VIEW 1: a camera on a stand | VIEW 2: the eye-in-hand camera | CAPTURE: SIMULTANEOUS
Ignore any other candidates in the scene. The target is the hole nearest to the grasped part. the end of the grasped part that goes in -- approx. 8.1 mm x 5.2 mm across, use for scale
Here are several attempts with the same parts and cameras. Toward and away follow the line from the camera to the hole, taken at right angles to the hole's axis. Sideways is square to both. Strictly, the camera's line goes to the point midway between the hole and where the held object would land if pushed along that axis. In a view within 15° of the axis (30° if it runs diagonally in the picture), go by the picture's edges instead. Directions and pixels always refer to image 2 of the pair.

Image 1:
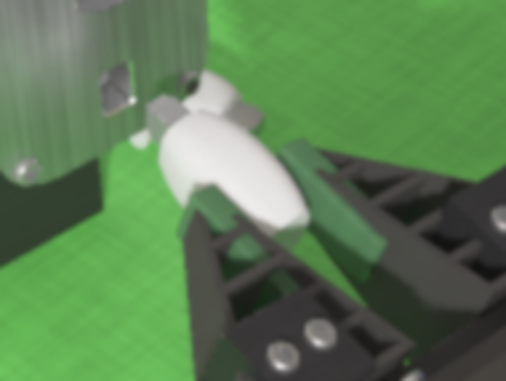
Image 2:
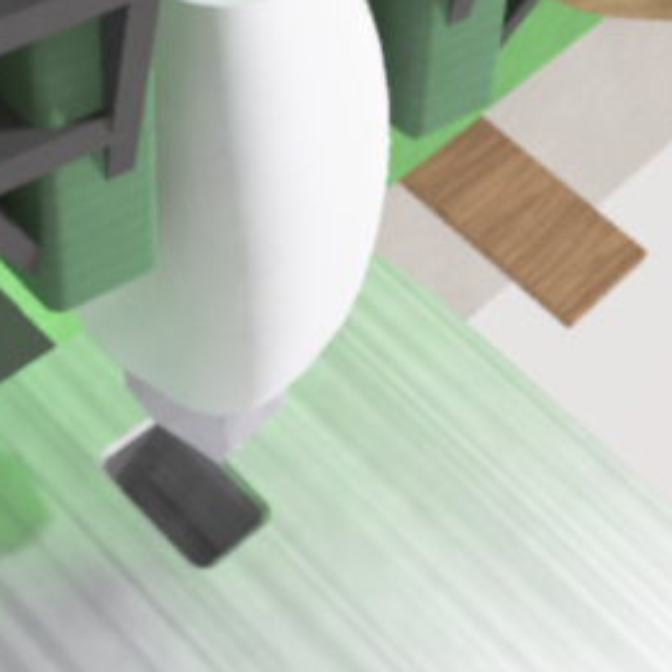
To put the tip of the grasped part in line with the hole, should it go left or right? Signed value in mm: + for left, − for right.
-1
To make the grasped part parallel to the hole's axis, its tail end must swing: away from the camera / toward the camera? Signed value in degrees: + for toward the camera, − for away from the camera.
+3
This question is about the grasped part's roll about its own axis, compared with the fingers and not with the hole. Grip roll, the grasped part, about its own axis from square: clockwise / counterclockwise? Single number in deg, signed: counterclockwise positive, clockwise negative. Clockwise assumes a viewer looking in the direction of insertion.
+13
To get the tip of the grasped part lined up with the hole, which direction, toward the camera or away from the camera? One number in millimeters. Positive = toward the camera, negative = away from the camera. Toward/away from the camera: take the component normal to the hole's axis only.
-1
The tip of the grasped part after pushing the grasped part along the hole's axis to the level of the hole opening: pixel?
[169, 500]
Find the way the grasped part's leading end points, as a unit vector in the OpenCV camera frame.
[0.01, 0.82, 0.58]

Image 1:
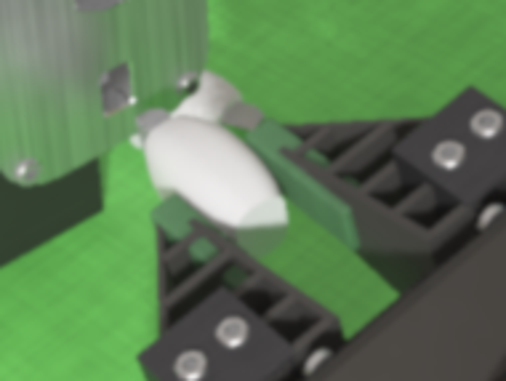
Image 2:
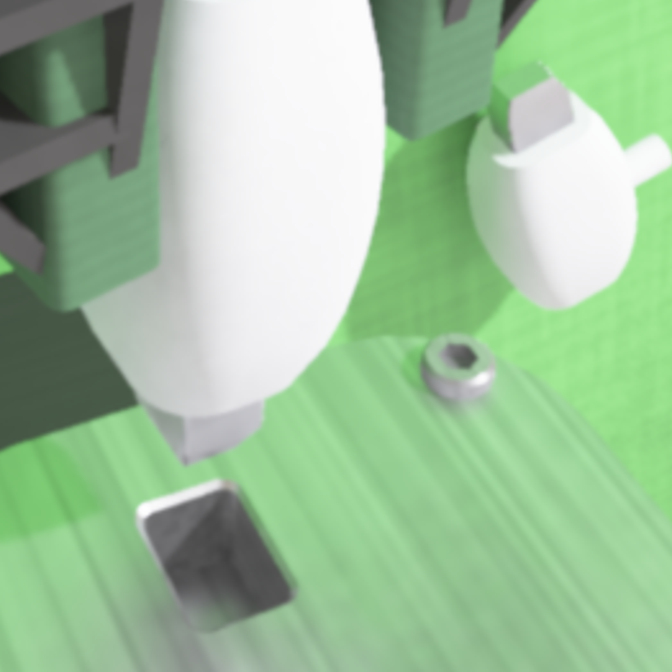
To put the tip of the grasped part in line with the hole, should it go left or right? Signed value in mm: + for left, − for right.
-2
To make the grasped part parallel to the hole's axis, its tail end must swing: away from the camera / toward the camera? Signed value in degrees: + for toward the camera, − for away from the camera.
+1
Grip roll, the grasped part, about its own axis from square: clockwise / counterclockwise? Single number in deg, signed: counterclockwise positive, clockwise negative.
-8
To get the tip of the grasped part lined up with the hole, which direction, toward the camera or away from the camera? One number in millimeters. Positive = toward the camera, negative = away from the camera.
+3
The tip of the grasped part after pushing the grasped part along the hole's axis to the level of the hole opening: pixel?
[188, 511]
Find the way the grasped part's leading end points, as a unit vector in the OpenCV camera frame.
[-0.04, 0.82, 0.57]
